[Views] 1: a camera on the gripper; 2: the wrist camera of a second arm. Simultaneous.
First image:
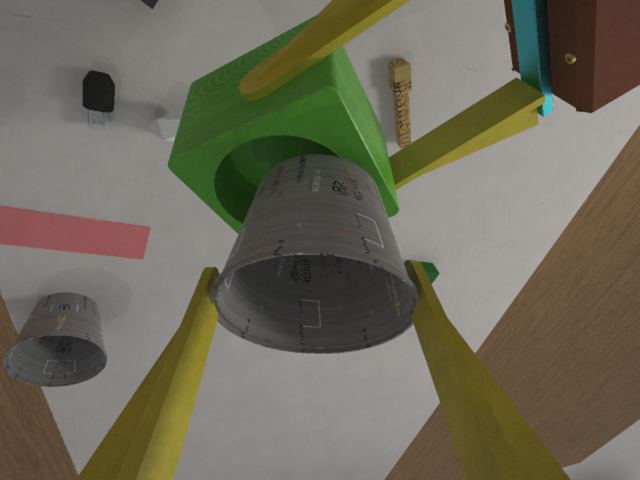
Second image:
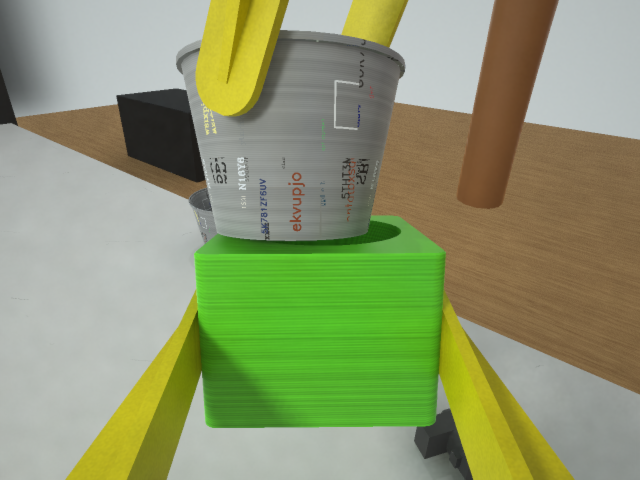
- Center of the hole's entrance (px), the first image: (284, 191)
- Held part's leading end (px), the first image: (318, 201)
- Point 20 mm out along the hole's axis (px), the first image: (283, 225)
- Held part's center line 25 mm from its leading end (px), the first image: (316, 245)
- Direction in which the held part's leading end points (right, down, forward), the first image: [0.02, -0.79, 0.61]
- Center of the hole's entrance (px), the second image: (323, 229)
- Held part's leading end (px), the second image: (293, 229)
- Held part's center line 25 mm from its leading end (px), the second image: (292, 160)
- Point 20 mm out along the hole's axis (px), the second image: (323, 177)
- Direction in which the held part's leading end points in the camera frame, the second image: [-0.01, 0.99, 0.15]
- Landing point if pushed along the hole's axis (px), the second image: (293, 234)
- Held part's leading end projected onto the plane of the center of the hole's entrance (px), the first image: (318, 198)

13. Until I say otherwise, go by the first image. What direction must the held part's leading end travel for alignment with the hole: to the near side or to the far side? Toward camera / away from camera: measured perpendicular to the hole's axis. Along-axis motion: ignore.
Near side

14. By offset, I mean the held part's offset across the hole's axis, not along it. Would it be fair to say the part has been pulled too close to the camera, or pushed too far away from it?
pushed

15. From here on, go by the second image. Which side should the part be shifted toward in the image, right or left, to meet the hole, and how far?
Right, 11.4 mm

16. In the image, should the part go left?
No
